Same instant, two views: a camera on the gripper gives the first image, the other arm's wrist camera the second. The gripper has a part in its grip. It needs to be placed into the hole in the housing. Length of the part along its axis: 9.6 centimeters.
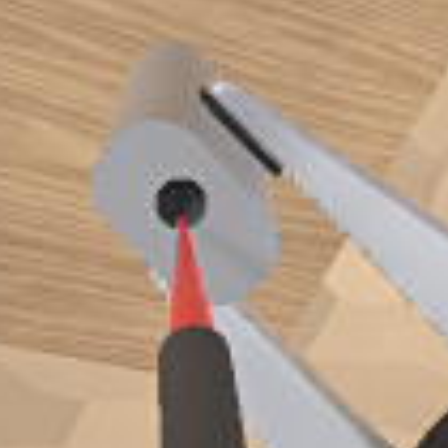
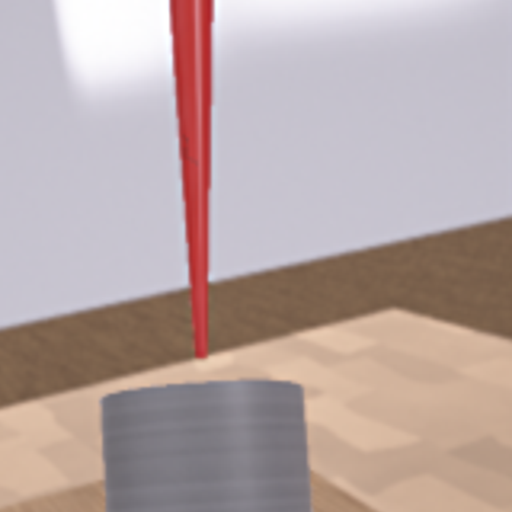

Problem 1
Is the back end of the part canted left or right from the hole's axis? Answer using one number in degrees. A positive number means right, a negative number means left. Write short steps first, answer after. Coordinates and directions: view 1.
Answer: Leading end at (181, 221)
50 mm back along its center line: (195, 370)
If it were straight, that would be at (168, 369)
The difference has a component of 26.8 px right
At about 10.27 px/mm, that's 26.8 / 10.27 = 2.6 mm
Its back end leans asin(2.6 / 50) = 3° that way, so its leading end points left
Answer: 3
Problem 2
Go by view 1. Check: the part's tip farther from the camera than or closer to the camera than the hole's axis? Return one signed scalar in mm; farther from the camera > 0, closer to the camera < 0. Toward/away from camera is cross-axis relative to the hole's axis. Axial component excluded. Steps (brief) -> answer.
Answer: View 1: leading end at (181, 221), hole at (181, 203)
View 2: leading end at (201, 359), hole at (213, 403)
Let g be the gap along the axis, d the offset away from view 1's camera, and s the offset to the right in view 1
s ≈ 0.2 mm
In view 1 it looks 2.4 mm out along the axis: 0.27 g + 0.96 d = 2.4
In view 2 it looks 4.2 mm out along the axis: 0.99 g + 0.07 d + 0.08 s = 4.2
Solving: g = 4.1 mm, d = 1.3 mm
Answer: 1.3
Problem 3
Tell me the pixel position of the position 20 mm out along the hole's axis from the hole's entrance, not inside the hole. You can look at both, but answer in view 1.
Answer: (177, 248)
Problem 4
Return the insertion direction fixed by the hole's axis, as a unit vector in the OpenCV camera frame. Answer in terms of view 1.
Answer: [0.00, -0.19, 0.98]
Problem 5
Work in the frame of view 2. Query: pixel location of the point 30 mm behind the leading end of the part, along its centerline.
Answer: (192, 43)
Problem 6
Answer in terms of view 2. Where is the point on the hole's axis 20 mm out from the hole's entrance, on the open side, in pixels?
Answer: (199, 195)
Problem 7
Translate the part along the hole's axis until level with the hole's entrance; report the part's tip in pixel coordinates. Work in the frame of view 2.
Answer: (204, 402)
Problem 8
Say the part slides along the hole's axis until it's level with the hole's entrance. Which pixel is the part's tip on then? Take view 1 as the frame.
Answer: (181, 213)
